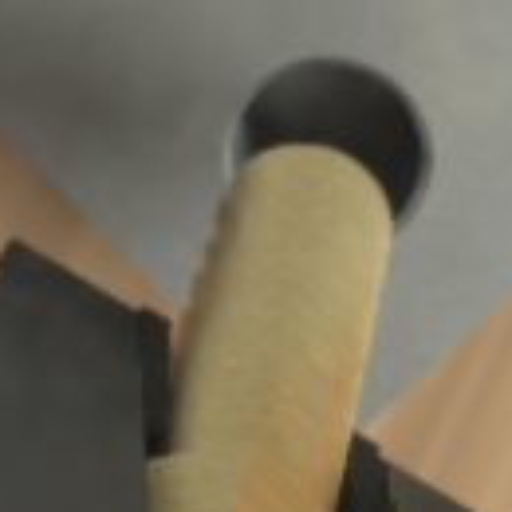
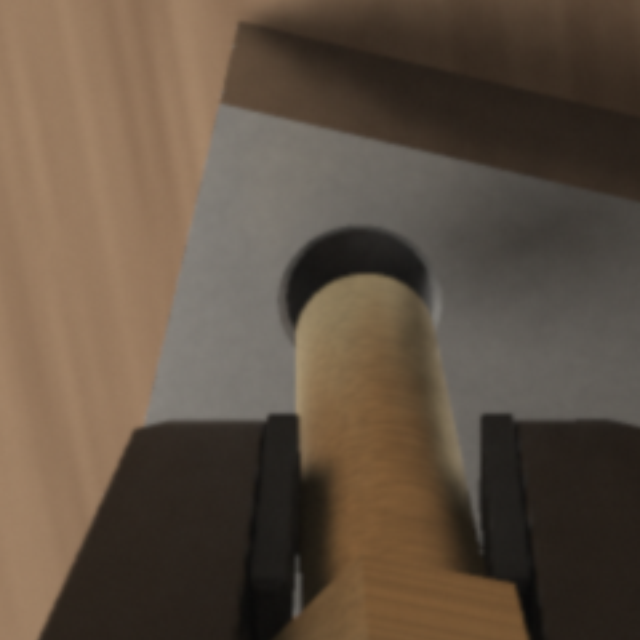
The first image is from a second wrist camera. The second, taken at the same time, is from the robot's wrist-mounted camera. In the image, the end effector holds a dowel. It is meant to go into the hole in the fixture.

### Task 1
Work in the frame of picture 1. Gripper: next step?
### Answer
Tilt the dowel's rear end 3 degrees right, pivoting on its tip. Move the dowel 0.8 mm right and 0.8 mm towards the camera. Then guide it straight in.
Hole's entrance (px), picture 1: (327, 158)
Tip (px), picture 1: (303, 228)
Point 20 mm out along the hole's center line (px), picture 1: (316, 292)
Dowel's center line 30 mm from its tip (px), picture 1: (234, 483)
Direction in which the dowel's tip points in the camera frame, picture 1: [0.08, -0.27, 0.96]
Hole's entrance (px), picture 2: (359, 301)
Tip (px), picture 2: (365, 341)
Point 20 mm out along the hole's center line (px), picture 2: (359, 446)
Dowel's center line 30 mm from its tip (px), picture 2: (392, 577)
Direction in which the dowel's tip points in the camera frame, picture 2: [-0.06, -0.27, 0.96]
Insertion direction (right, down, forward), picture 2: [-0.03, -0.32, 0.95]
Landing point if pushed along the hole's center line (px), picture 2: (365, 285)
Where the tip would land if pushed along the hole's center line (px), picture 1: (308, 173)
